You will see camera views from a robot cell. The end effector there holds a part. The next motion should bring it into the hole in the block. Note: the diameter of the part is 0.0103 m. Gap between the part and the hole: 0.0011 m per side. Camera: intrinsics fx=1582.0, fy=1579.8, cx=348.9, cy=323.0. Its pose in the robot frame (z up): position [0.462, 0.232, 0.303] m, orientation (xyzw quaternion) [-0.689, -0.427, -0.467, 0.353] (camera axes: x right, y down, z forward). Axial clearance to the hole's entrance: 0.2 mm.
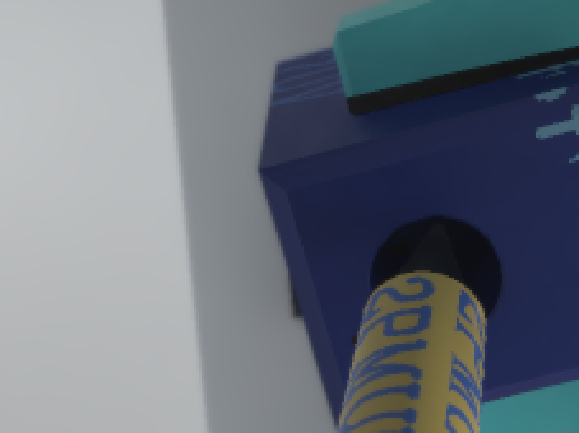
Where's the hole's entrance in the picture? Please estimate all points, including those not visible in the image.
(436, 281)

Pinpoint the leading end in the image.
(438, 228)

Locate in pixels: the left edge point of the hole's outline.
(371, 294)

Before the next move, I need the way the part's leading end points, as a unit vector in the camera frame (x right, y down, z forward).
[0.11, -0.47, 0.87]

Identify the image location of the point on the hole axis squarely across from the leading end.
(436, 282)

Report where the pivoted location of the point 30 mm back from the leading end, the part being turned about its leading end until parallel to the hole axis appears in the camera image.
(463, 344)

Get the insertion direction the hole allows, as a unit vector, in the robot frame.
[0.00, 0.96, -0.27]

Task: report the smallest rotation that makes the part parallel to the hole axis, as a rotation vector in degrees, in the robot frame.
[-8, -2, -6]

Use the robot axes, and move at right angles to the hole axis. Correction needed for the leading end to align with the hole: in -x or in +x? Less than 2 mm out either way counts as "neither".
+x

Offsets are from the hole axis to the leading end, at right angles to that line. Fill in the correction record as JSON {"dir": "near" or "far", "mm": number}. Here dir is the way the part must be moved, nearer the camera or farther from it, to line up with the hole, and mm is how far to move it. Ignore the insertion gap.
{"dir": "far", "mm": 5}

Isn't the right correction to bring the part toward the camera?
No

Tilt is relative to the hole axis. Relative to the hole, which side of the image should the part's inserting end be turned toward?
Left

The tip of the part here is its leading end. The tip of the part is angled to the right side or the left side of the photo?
It is angled to the right side.

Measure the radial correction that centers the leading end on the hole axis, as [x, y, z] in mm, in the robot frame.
[5.2, -0.3, -1.1]

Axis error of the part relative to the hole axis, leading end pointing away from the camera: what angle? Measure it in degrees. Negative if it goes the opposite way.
-7

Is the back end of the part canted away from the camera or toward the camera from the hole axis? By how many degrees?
Away, 7 deg
